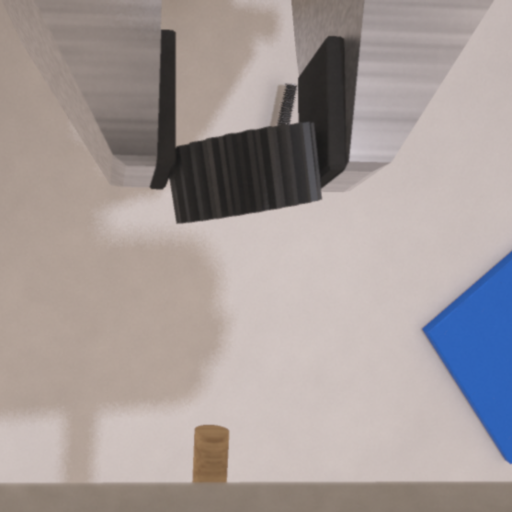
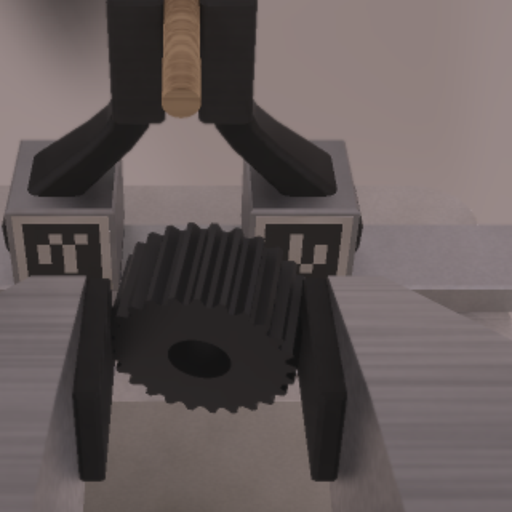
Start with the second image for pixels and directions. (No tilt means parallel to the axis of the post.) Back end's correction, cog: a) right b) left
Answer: a
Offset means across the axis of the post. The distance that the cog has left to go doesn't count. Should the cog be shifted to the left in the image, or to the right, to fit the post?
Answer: It should be shifted to the left.
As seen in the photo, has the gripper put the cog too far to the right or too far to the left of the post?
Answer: It has put it too far to the right.
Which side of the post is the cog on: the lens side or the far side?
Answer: the lens side
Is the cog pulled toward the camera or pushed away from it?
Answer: pulled
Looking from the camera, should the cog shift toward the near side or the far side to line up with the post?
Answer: Far side
